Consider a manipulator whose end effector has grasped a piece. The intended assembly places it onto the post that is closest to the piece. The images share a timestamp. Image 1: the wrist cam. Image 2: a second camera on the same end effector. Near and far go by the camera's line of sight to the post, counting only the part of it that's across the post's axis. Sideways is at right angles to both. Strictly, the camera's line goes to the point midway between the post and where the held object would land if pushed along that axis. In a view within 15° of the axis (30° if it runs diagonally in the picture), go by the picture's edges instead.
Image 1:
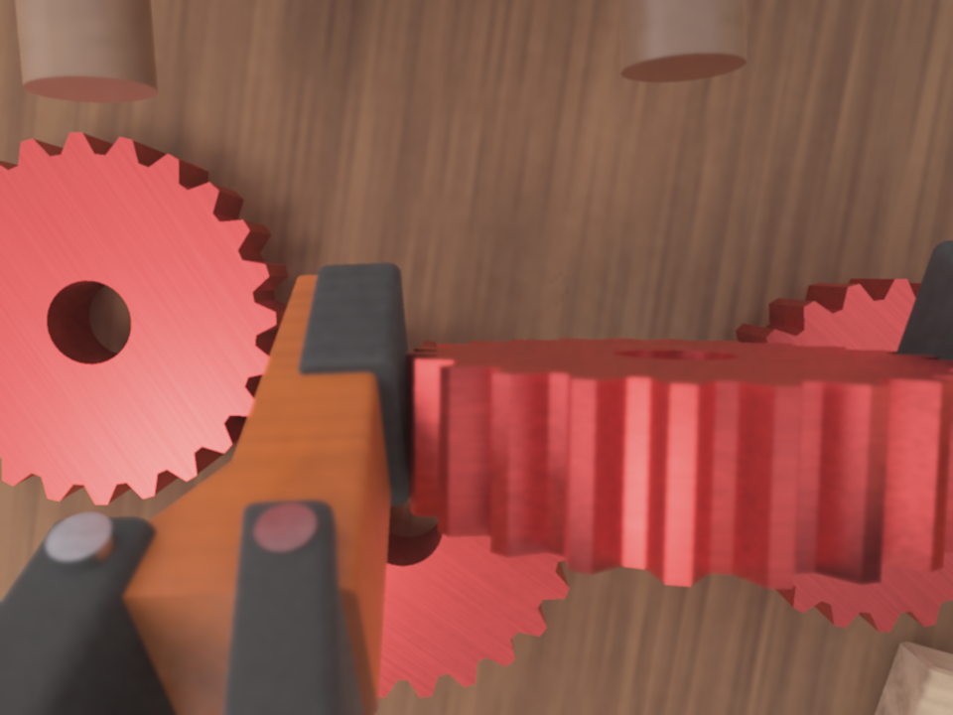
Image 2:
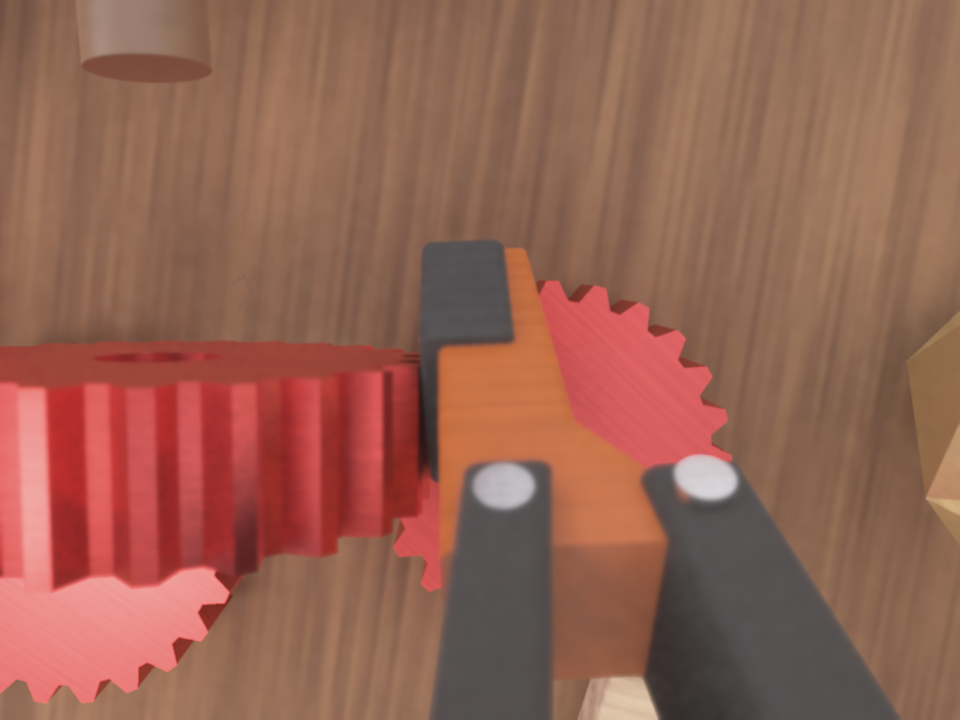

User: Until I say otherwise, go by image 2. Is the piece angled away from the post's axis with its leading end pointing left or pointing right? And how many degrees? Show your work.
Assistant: Leading end at [159, 357]
10 mm back along its center line: [161, 445]
If it were straight, that would be at [166, 445]
The difference has a component of 5.0 px left
At about 9.48 px/mm, that's 5.0 / 9.48 = 0.5 mm
Its rear end leans asin(0.5 / 10) = 3° that way, so its leading end points right
Answer: 3° right
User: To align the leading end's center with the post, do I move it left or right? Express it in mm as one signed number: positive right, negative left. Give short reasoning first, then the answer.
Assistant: Leading end at [159, 357], post at [148, 69]
Gap along the axis ≈ 31.2 mm
Pushed straight on, it lands at [136, 69]
Its miss has a component of 12.1 px left
Scale that way ≈ 9.93 px/mm
Offset = 12.1 / 9.93 = 1.2 mm
Answer: 1.2
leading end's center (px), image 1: [675, 354]
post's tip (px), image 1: [682, 68]
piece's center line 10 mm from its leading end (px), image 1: [673, 442]
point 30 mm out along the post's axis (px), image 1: [686, 343]
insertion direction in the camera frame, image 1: [-0.04, -0.99, -0.10]
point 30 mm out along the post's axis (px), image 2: [170, 345]
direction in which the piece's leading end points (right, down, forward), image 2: [0.01, -1.00, -0.08]
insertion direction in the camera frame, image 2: [-0.04, -0.99, -0.10]
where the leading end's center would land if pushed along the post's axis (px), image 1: [671, 68]
